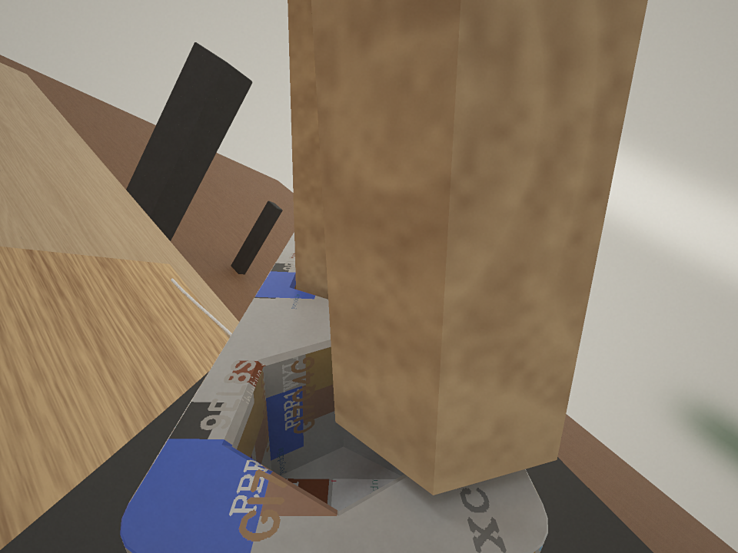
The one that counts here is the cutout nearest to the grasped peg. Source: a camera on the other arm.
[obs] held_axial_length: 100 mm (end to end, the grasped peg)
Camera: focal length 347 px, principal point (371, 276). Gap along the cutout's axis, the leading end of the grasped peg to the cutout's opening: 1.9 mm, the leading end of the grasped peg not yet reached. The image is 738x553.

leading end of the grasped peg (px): (441, 399)
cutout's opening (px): (344, 397)
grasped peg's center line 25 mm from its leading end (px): (451, 238)
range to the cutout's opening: 5.8 cm
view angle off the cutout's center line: 48°
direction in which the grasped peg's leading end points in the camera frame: [0.01, 0.95, 0.32]
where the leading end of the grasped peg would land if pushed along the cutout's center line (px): (439, 409)
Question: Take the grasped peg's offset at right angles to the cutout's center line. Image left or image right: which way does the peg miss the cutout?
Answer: Image right
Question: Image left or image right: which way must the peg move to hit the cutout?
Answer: Image left
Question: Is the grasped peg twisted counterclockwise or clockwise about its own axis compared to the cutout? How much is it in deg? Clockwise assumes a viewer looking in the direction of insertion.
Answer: clockwise, 16°
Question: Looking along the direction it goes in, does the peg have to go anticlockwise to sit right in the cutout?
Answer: Yes
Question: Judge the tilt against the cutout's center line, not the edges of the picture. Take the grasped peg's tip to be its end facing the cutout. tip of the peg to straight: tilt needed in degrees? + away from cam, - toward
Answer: +4°
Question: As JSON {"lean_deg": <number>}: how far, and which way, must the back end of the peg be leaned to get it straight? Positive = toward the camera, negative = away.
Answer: {"lean_deg": 4}
